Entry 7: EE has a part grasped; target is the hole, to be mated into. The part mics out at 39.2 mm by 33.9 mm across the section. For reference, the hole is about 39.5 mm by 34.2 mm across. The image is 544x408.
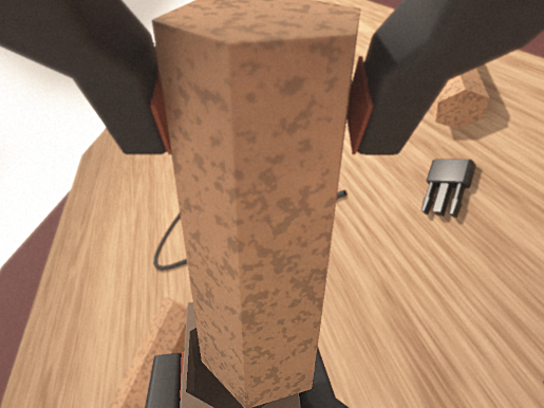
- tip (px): [263, 344]
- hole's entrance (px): [239, 356]
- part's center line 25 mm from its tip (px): [263, 292]
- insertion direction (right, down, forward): [-0.06, 0.79, 0.61]
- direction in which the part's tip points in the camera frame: [-0.01, 0.85, 0.53]
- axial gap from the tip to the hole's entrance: 12.1 mm
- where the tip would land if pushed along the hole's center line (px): [261, 362]
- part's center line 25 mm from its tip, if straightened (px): [267, 301]

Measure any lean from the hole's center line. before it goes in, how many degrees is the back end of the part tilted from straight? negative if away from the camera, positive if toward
-6°

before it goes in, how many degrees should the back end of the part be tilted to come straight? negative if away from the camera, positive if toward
+6°

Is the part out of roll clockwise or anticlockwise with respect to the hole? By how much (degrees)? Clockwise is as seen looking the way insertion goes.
clockwise, 19°

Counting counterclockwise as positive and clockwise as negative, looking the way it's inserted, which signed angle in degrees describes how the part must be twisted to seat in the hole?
19°

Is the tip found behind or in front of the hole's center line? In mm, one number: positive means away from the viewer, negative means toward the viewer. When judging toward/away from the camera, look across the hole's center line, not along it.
-1.6

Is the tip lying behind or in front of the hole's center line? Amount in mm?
in front, 1.6 mm

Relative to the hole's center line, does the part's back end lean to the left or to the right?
left

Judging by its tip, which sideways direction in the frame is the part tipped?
Right
